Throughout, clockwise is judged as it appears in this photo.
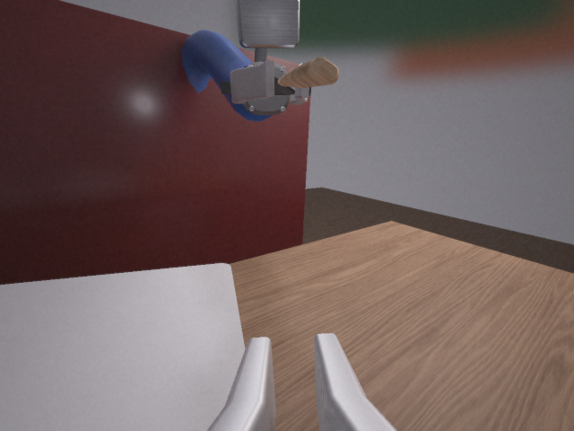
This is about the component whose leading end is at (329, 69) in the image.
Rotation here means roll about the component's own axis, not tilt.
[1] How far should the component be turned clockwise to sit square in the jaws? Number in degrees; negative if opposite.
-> -29
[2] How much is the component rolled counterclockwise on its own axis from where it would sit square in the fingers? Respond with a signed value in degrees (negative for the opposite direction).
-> -29
